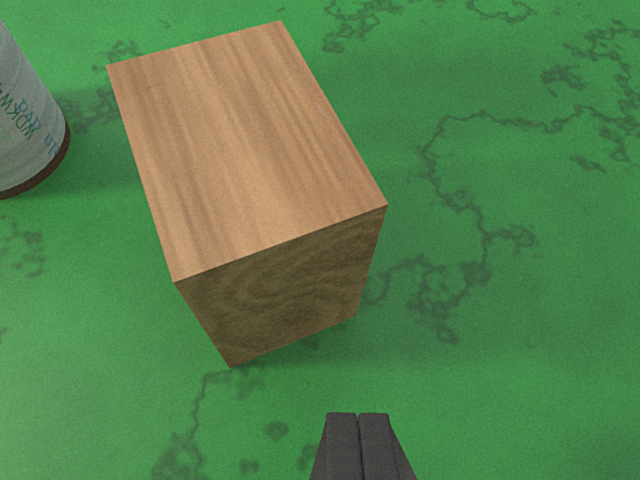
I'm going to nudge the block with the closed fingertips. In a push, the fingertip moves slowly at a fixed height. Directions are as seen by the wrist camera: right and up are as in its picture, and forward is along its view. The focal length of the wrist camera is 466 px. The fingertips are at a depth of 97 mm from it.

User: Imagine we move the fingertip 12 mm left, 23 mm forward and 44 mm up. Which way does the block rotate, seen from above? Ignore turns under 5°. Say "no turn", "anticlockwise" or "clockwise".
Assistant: anticlockwise
